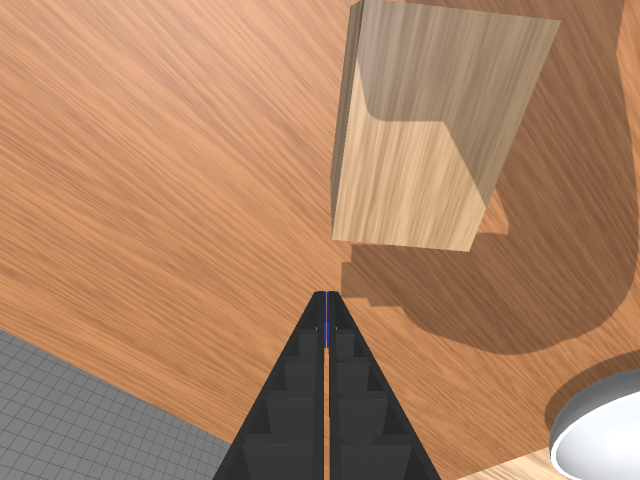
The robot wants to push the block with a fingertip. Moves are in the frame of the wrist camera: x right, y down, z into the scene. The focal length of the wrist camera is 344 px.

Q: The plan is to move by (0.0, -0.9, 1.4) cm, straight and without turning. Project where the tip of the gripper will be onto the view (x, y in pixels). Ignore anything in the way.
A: (326, 277)

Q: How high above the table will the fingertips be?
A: 2.6 cm

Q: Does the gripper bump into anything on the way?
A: No

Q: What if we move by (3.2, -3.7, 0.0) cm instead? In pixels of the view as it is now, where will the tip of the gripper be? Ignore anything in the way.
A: (409, 208)

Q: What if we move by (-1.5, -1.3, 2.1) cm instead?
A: (292, 264)

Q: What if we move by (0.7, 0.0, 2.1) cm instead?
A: (340, 295)

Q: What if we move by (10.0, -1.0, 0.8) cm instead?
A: (571, 275)

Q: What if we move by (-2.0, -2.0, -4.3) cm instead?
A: (250, 255)

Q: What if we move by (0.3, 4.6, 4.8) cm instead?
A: (329, 374)

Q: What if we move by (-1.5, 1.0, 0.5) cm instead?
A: (288, 325)
